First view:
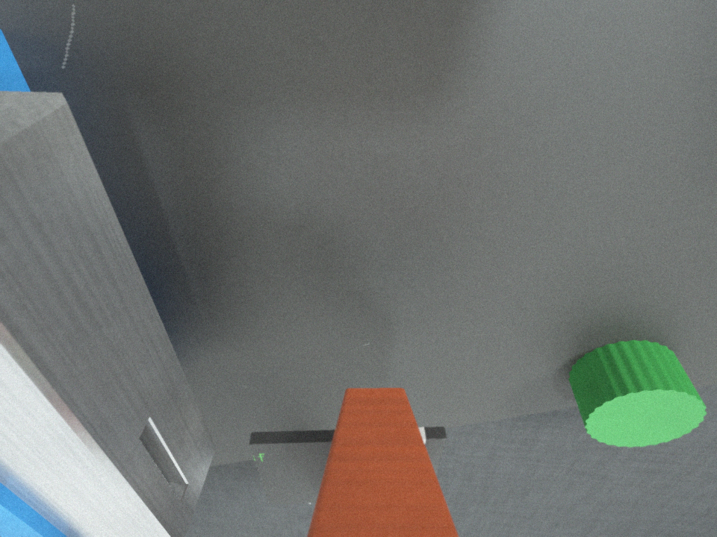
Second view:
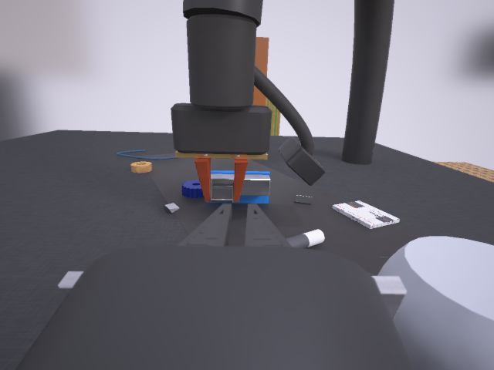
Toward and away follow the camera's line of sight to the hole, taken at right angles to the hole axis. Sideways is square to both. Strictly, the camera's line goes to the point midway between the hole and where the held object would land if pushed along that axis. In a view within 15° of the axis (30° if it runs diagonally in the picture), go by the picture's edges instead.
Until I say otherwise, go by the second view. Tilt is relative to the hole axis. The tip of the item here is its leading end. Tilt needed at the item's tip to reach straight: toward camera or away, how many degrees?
Away, 6°
